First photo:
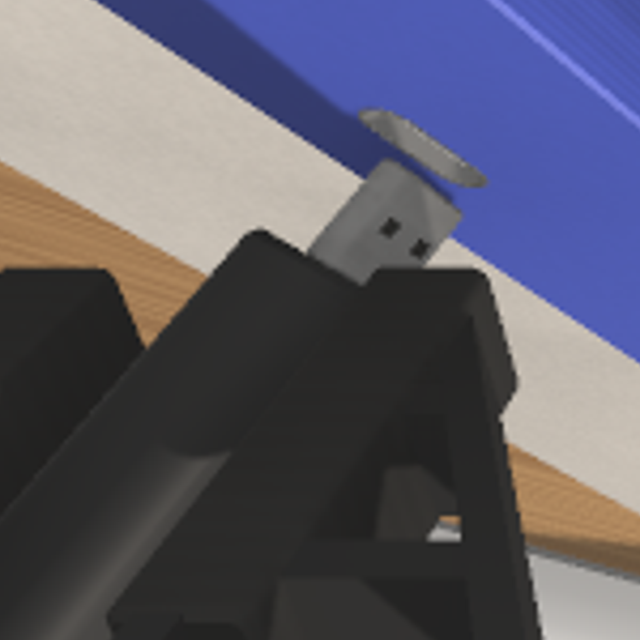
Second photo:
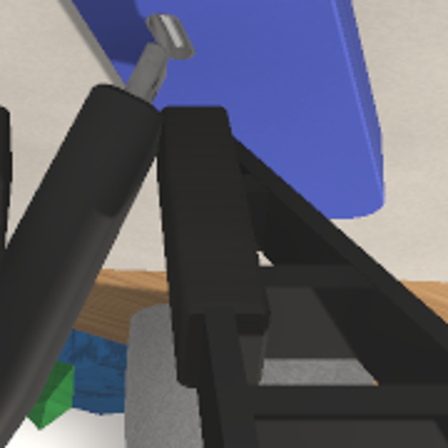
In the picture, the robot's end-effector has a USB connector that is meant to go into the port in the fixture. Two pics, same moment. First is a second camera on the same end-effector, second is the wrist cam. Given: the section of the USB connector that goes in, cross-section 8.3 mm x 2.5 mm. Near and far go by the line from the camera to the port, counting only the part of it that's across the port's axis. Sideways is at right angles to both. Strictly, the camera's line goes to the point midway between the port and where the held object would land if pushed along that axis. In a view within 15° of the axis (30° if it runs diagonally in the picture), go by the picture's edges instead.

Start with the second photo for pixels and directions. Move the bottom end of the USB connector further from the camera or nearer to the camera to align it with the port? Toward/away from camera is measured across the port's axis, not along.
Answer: nearer
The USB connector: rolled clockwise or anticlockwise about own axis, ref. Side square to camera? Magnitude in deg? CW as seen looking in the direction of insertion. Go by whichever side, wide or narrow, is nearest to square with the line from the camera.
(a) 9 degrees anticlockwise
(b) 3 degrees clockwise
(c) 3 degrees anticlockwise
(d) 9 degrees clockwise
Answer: a
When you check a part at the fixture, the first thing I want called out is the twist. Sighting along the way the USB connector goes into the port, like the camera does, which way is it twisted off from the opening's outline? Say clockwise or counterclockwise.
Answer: clockwise
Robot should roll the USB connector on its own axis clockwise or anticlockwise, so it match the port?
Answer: anticlockwise
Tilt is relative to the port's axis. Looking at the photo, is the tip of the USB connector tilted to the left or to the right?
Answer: To the right.
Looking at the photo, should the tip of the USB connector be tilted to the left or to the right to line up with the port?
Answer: To the left.
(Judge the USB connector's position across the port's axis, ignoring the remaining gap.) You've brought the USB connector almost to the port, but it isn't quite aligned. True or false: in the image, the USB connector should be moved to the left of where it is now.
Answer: False
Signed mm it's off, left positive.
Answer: 1.2 mm
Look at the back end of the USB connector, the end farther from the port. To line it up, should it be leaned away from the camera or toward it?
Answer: Toward it
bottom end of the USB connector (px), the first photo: [426, 186]
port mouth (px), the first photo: [424, 149]
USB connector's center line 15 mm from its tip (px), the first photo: [254, 396]
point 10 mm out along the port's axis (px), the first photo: [347, 297]
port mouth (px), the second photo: [171, 37]
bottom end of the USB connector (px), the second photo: [157, 58]
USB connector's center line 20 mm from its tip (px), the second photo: [71, 226]
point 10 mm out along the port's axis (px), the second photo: [162, 123]
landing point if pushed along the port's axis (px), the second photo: [158, 52]
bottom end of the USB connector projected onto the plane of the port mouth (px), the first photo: [432, 175]
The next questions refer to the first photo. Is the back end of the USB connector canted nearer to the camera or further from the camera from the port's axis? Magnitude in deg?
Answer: 16 degrees further
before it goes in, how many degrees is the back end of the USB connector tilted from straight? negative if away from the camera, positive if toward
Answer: -16°
